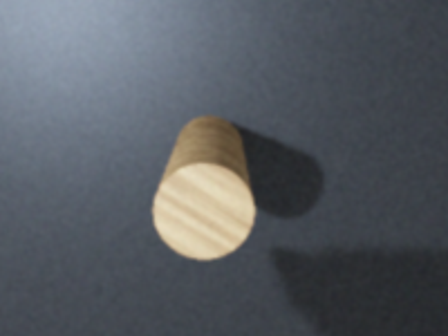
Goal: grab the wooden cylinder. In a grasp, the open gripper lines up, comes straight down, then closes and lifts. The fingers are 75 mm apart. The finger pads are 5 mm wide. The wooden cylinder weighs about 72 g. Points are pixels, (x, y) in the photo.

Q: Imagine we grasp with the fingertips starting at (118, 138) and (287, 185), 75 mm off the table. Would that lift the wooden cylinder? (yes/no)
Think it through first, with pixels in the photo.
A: Way in: clear.
The fingers overlap it by 37 mm from their tips.
Width at the pads: 35 mm
Once gripped, the pads press on it about 10° from head-on.
Weight: about 72 g
Center of mass: (207, 173), 10 mm horizontally from the middle of where it's gripped
The pads can hold that.
Answer: yes
